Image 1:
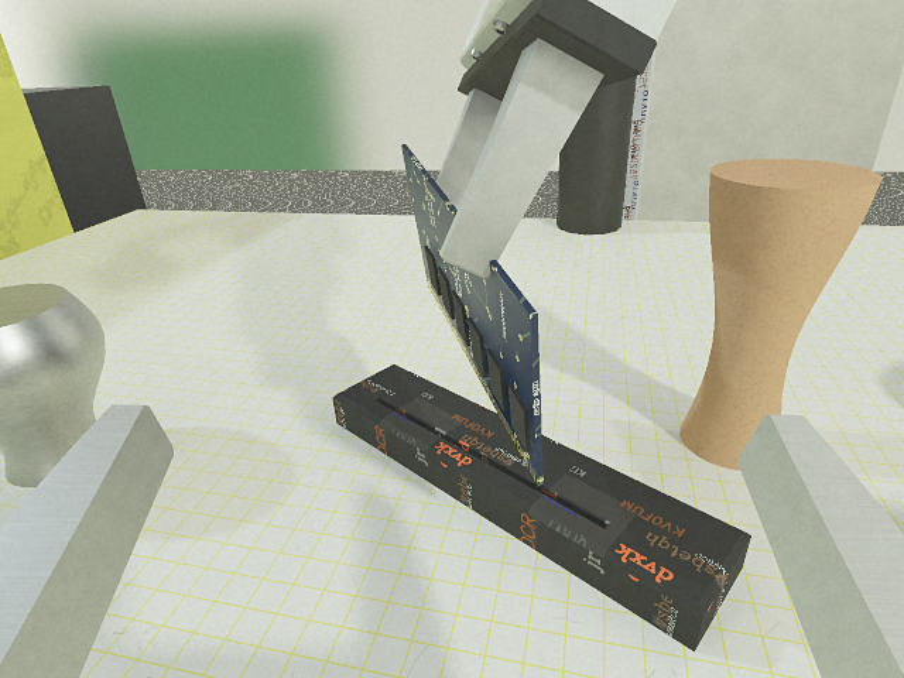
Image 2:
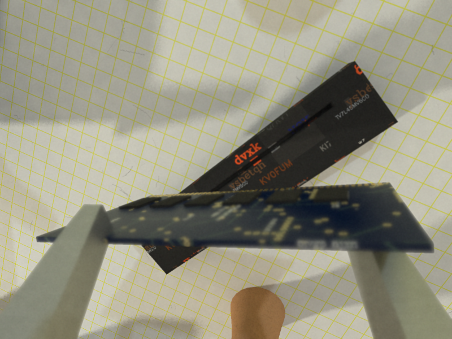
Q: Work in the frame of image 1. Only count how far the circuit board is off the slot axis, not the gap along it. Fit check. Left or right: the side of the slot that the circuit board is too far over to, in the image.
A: Right

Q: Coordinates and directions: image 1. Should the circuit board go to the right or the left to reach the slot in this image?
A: The left

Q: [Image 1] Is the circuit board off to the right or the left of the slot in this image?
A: The right

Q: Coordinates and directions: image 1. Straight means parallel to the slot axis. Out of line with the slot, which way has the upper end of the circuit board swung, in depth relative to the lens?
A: Toward the lens

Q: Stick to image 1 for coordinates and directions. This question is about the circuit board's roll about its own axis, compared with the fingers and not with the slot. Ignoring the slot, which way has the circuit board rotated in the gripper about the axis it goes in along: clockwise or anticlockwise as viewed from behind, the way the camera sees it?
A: anticlockwise

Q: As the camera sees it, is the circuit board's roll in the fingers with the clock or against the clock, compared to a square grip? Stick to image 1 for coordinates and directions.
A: against the clock

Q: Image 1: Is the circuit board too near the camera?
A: No

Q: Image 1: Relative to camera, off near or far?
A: Far

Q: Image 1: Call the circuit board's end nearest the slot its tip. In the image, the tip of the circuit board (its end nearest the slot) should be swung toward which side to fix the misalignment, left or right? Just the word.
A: left

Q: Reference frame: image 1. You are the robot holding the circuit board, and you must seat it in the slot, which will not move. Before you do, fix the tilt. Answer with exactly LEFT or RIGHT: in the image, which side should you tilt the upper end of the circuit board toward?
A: RIGHT

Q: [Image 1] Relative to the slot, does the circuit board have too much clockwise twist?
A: Yes.

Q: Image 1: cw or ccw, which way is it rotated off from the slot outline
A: cw
